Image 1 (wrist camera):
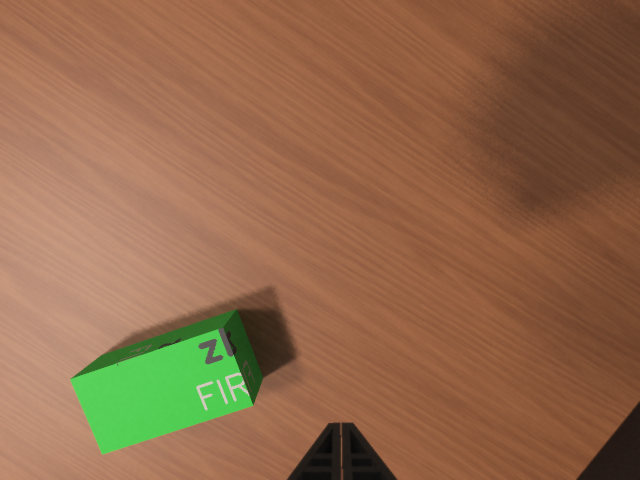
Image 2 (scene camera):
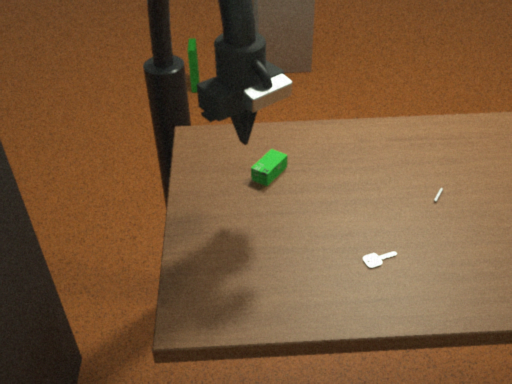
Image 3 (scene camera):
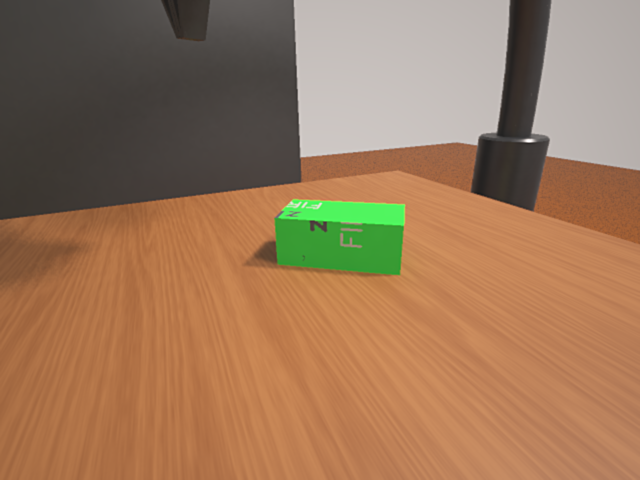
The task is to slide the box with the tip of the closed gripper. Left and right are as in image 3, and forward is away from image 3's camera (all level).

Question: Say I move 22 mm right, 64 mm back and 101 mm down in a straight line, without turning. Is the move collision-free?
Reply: Yes
